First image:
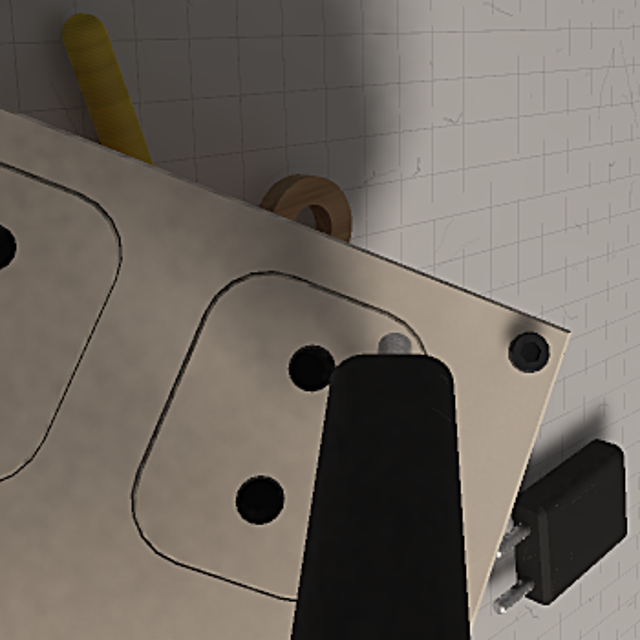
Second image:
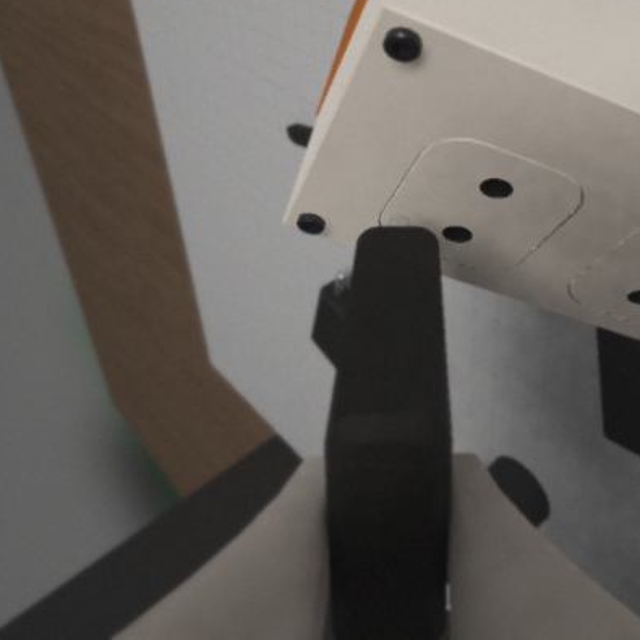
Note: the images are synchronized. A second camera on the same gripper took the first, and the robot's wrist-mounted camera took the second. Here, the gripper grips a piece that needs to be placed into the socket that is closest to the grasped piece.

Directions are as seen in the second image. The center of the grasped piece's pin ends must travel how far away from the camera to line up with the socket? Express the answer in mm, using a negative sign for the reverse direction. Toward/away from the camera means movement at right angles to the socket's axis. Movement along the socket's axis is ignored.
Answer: -3.7
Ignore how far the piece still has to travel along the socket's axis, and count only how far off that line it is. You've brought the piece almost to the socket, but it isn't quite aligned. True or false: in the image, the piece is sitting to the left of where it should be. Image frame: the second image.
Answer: True
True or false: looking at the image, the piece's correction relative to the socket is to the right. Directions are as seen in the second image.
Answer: True
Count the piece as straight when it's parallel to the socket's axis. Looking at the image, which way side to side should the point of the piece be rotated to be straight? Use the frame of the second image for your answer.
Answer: Right
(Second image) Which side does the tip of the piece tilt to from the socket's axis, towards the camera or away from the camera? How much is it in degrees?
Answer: 31° away
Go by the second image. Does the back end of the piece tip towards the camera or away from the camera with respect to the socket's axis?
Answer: towards
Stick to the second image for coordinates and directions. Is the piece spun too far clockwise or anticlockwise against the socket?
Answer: anticlockwise
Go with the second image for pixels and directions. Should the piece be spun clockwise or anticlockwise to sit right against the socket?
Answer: clockwise
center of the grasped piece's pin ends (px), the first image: (394, 411)
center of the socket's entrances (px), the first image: (286, 433)
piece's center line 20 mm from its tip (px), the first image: (391, 504)
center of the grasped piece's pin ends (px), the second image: (399, 267)
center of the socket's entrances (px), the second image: (475, 212)
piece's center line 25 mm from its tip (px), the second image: (396, 346)
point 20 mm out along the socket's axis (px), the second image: (464, 302)
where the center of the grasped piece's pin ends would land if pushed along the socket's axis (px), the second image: (410, 212)
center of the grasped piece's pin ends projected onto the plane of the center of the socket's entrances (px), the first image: (381, 410)
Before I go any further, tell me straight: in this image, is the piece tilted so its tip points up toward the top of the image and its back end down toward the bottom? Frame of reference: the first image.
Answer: Yes
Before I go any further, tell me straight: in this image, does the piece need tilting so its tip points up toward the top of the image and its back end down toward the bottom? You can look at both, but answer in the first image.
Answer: No
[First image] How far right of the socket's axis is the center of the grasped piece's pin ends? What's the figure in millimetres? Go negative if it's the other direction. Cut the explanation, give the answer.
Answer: 13.2
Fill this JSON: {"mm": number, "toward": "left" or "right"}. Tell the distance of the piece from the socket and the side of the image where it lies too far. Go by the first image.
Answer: {"mm": 13.2, "toward": "right"}
